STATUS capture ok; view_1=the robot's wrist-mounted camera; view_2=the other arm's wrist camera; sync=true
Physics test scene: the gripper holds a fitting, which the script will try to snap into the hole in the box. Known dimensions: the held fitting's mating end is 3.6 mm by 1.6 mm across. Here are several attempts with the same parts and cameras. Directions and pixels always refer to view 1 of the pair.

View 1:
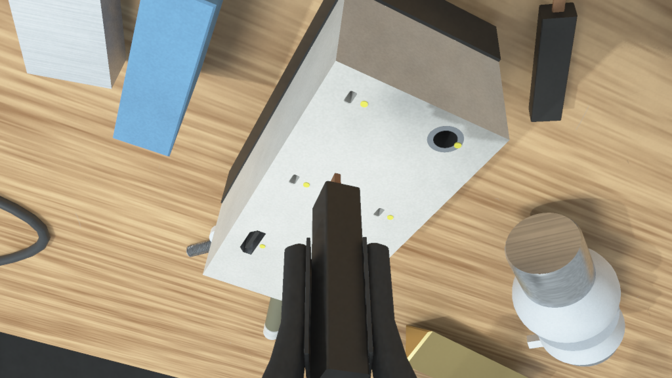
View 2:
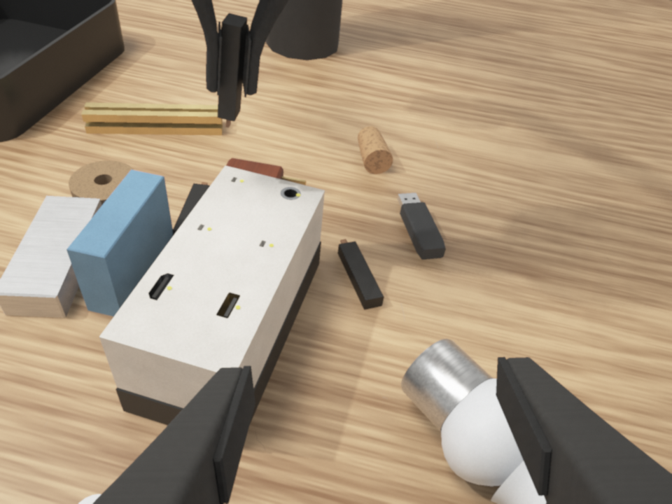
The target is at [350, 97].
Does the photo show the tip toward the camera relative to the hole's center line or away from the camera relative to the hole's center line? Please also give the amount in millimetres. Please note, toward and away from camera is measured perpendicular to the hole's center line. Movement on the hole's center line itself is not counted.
Toward, 1.2 mm

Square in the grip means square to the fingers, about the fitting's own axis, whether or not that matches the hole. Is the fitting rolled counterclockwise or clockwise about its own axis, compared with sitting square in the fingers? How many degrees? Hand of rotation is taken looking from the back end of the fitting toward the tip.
Clockwise, 19 degrees

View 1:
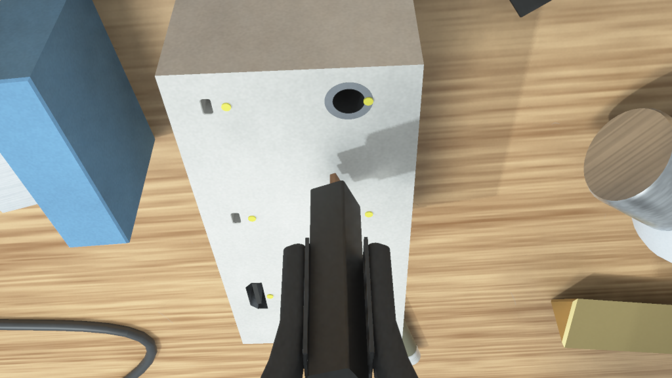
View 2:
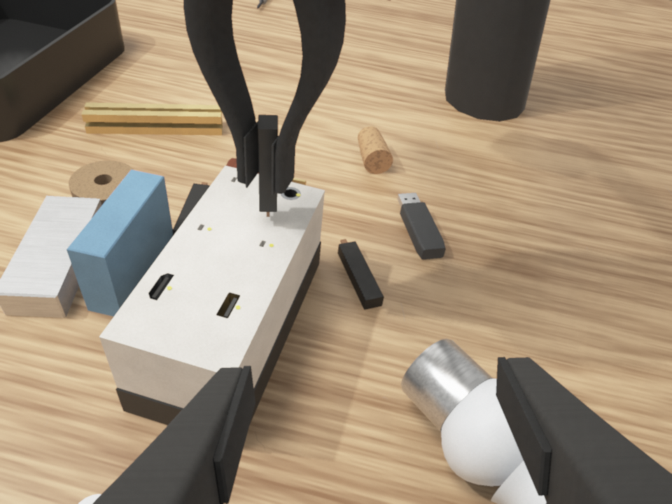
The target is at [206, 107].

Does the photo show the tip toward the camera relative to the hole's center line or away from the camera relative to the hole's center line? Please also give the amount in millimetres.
Away, 16.4 mm

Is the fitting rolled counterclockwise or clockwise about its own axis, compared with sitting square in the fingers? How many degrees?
Counterclockwise, 23 degrees
